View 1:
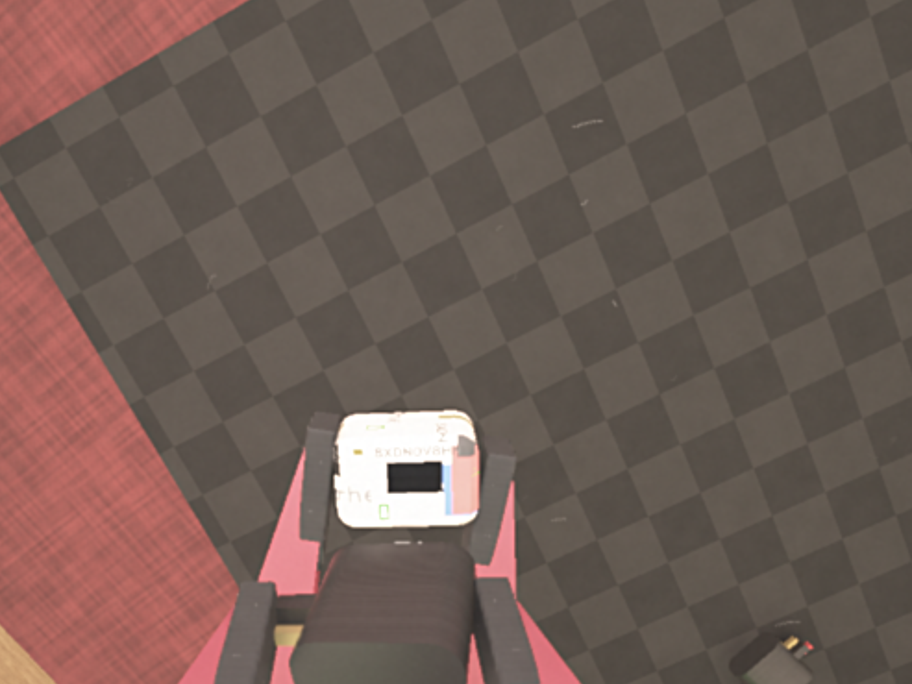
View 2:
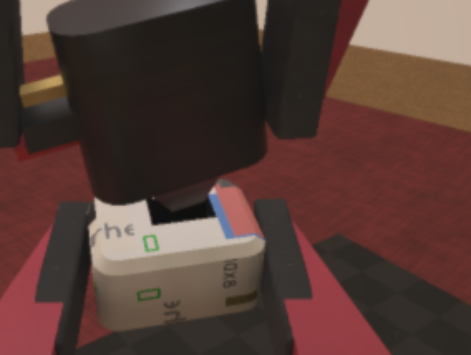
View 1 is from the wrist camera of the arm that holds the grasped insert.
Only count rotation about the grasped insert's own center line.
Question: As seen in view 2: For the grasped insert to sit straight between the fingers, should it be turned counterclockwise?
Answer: No
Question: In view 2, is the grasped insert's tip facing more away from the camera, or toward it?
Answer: Away
